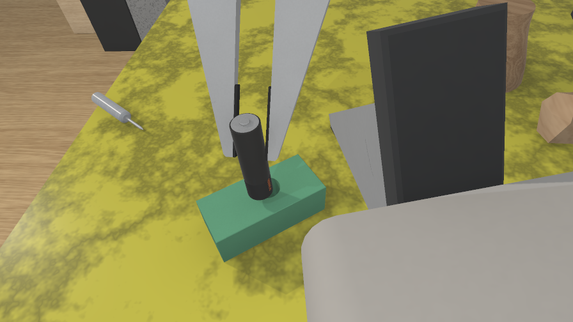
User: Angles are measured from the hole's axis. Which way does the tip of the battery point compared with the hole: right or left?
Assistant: Right
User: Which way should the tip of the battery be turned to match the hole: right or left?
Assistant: Left
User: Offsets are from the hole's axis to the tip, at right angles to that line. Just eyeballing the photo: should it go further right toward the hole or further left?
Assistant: It should go further right.
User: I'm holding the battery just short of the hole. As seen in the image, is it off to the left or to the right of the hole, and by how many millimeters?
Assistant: To the left, 4.1 mm
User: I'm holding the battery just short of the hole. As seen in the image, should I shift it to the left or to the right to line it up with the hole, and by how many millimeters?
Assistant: To the right, 4.1 mm
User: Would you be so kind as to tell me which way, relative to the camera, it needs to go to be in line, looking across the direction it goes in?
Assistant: Away from the camera
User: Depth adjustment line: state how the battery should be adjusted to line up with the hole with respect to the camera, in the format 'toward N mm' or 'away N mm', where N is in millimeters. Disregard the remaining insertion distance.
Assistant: away 5.0 mm
